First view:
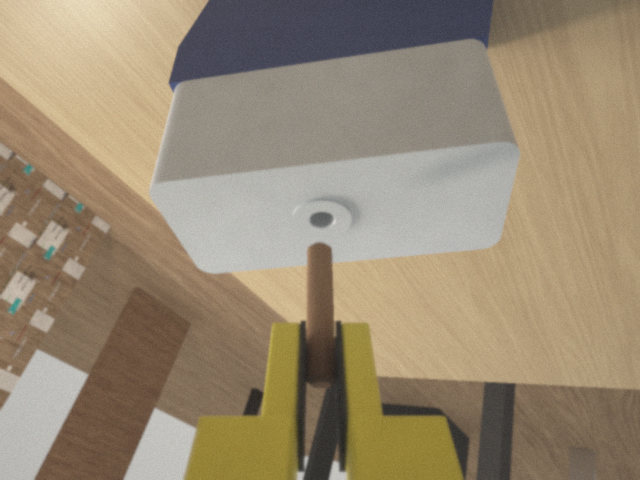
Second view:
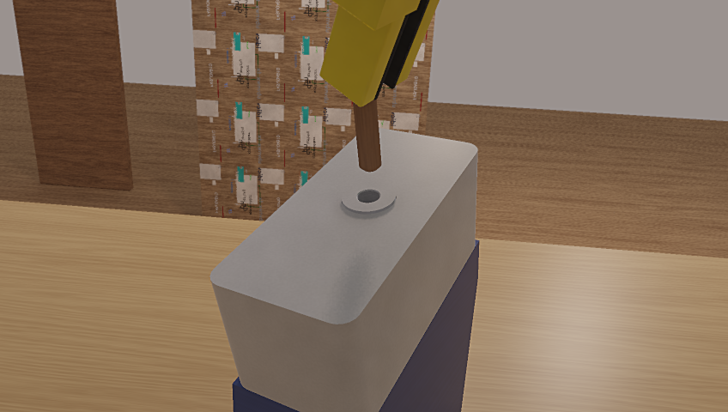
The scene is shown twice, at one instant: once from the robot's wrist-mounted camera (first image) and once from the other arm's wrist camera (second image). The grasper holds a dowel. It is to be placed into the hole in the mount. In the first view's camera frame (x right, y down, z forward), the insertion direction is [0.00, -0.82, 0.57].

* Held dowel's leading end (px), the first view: (319, 247)
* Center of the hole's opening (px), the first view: (322, 220)
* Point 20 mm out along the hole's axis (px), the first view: (322, 276)
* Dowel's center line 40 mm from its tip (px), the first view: (321, 382)
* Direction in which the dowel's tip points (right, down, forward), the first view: [-0.01, -0.82, 0.57]
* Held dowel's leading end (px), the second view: (370, 168)
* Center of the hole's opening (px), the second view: (368, 195)
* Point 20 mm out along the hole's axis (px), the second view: (363, 142)
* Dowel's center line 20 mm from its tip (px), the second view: (365, 111)
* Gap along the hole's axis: 10.7 mm
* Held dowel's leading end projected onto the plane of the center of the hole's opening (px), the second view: (372, 195)
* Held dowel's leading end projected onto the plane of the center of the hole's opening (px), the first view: (319, 217)
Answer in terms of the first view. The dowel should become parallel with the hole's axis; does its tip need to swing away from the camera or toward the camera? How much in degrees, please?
0°
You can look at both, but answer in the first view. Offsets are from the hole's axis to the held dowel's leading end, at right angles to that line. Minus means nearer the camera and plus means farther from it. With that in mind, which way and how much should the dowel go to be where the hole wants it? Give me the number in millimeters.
+1.2 mm
